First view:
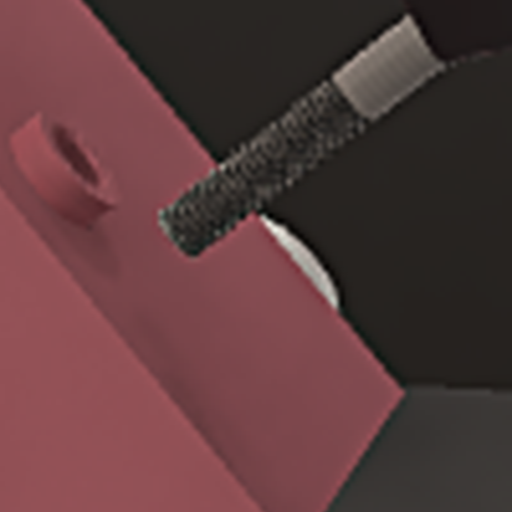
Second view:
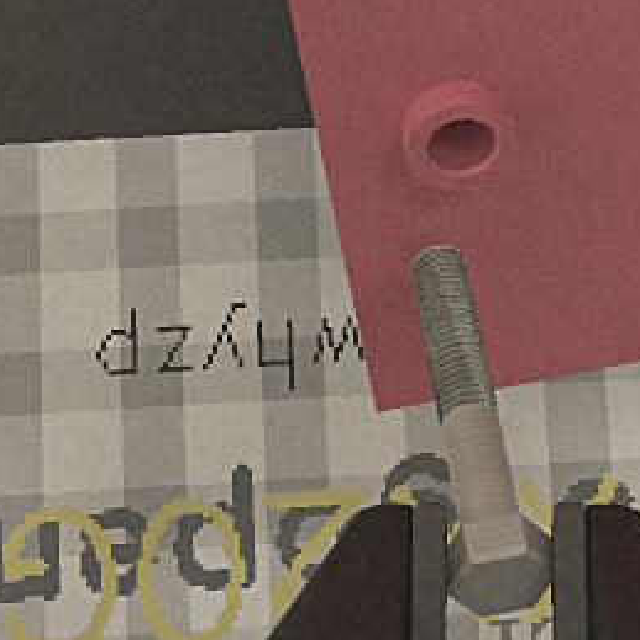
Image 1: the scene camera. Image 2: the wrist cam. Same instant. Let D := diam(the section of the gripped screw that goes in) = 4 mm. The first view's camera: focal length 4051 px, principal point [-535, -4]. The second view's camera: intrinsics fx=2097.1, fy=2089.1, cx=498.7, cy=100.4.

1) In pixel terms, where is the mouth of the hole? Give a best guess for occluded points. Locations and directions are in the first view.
[79, 157]

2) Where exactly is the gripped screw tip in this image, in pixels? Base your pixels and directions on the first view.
[176, 235]

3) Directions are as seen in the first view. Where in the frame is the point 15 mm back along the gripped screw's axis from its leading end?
[352, 98]

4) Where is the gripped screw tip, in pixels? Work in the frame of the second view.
[437, 263]

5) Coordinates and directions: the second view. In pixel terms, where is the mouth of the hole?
[462, 148]

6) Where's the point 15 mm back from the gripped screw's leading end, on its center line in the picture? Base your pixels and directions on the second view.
[469, 420]

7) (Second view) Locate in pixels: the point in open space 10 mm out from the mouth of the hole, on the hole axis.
[485, 246]

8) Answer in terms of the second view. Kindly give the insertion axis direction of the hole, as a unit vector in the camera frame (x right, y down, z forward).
[-0.16, -0.64, 0.75]

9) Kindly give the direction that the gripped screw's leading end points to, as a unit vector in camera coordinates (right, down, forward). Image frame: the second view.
[-0.16, -0.64, 0.75]

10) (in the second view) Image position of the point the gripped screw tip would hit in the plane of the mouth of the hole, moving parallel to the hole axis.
[432, 237]

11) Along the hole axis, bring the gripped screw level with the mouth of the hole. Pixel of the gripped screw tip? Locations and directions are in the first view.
[145, 259]

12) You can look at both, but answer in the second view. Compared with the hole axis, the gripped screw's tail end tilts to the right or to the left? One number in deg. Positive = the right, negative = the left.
0

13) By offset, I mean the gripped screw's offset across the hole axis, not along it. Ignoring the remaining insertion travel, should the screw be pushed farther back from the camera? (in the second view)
No.

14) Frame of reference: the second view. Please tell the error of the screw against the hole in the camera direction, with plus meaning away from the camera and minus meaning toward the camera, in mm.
+7.9 mm

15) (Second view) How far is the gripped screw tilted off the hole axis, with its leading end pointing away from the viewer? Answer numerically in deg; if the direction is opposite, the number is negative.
0
